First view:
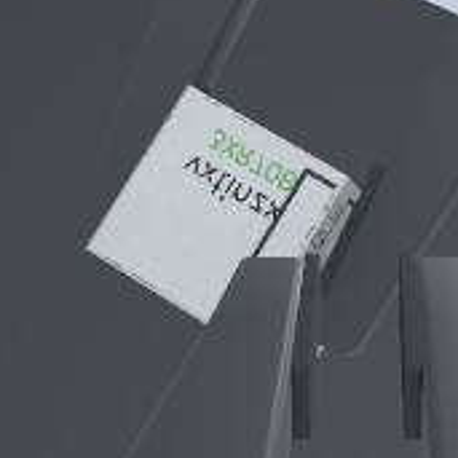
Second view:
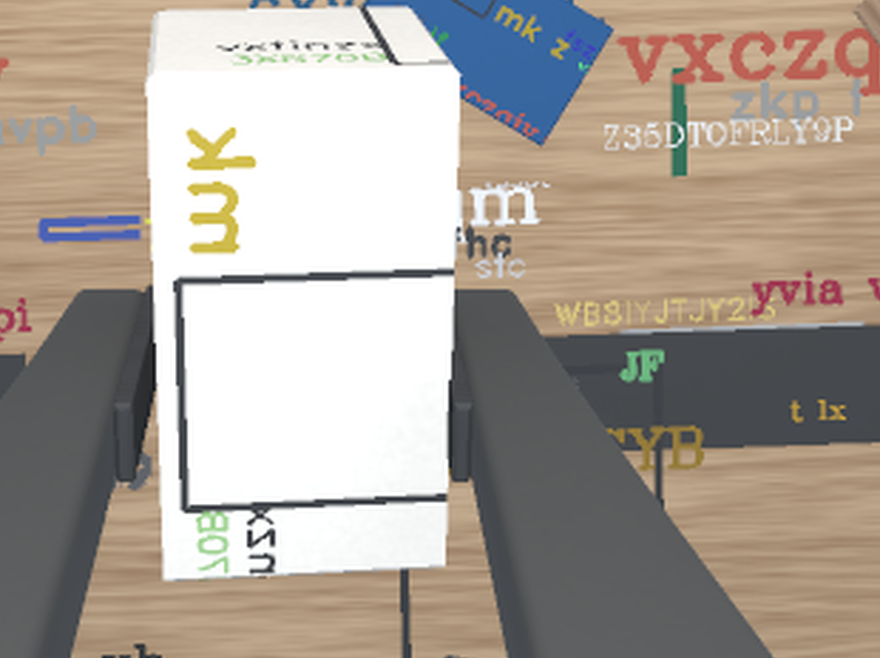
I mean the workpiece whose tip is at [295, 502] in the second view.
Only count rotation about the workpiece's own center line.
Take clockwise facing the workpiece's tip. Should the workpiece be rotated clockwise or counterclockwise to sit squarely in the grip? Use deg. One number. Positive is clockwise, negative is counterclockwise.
-5
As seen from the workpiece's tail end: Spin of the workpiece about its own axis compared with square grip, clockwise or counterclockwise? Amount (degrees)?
5 degrees counterclockwise
